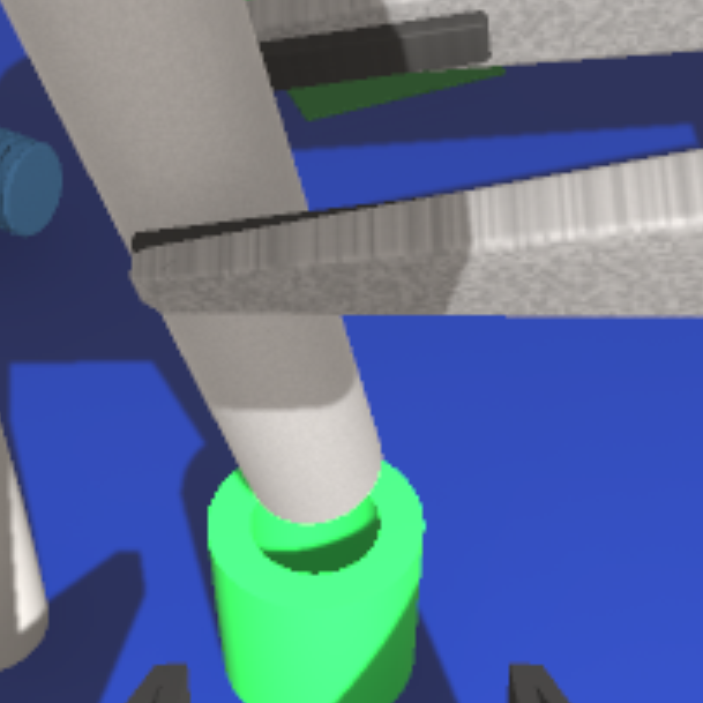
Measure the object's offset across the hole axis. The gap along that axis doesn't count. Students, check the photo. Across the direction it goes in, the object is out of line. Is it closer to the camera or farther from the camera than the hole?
Closer

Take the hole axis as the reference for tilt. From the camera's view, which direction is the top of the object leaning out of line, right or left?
Left

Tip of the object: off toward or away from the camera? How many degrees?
Away, 13°

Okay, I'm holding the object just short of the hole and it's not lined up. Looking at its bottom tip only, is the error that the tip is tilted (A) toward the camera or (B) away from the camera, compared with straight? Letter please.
B
